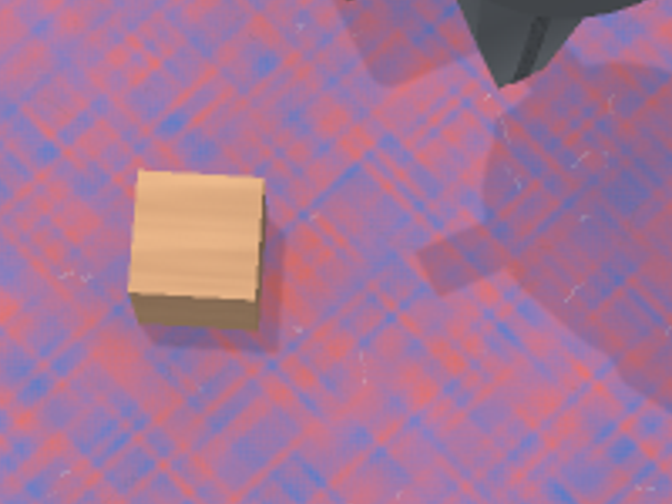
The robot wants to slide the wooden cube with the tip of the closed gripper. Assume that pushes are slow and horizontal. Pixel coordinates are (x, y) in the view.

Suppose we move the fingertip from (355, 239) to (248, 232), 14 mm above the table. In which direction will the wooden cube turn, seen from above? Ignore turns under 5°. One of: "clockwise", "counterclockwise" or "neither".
counterclockwise

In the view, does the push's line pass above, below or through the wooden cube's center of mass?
Above it

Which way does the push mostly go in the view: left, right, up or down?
left
